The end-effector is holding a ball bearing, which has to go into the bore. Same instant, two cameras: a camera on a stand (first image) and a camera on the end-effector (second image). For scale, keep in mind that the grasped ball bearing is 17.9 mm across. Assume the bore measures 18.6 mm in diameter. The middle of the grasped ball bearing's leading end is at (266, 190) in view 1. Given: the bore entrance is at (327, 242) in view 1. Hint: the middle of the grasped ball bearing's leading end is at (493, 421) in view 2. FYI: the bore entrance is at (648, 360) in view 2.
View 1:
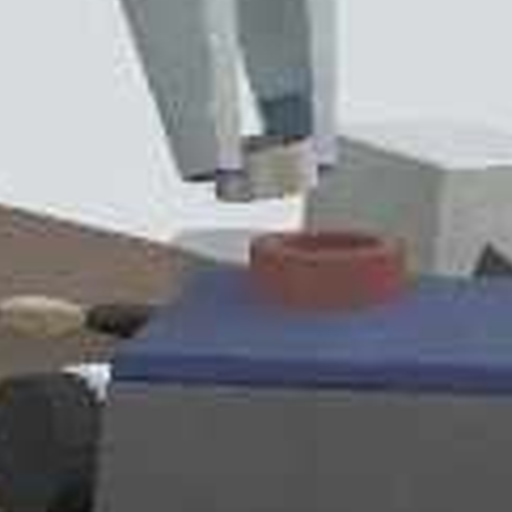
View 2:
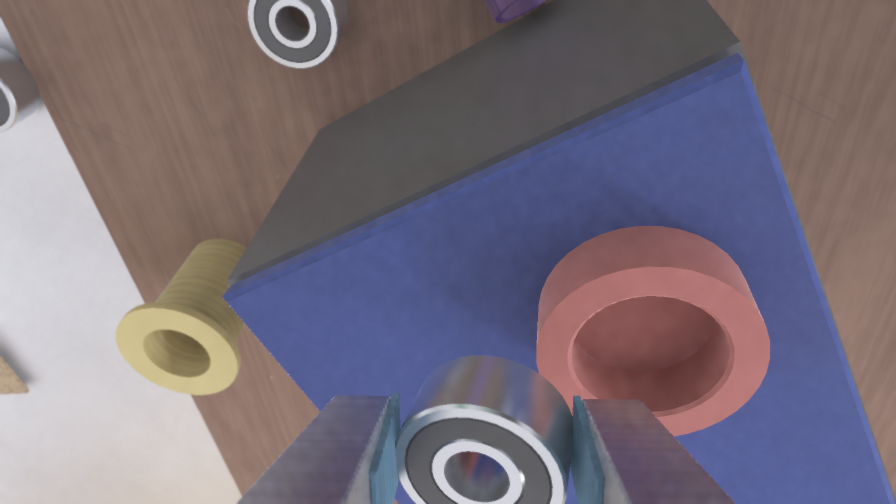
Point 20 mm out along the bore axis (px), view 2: (673, 500)
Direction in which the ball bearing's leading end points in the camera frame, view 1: [0.14, 0.96, 0.25]
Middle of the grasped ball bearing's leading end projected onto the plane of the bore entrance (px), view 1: (266, 257)
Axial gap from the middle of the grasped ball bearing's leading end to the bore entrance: 11.7 mm
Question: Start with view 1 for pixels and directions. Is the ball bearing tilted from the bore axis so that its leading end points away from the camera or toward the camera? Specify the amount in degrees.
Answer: Away, 2°
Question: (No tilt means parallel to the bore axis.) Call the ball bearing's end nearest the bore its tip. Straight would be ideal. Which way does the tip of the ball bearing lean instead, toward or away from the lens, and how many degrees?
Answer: Away from the lens, 2°
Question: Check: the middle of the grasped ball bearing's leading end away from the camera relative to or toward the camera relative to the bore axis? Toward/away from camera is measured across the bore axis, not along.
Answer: Toward
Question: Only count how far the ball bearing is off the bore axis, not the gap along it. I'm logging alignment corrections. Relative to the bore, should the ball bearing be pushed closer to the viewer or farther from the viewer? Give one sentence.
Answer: It should be pushed farther from the viewer.
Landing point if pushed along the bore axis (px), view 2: (501, 352)
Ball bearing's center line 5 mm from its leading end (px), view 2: (483, 453)
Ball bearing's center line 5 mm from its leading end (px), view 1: (262, 161)
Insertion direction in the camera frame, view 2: [0.15, -0.52, 0.84]
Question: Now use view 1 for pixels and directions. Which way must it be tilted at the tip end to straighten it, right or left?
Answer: left
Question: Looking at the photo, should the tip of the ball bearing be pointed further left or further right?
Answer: It should be pointed further left.
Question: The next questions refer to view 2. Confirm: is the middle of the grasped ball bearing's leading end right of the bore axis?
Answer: No
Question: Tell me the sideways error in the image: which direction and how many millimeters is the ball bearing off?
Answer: Left, 18.0 mm
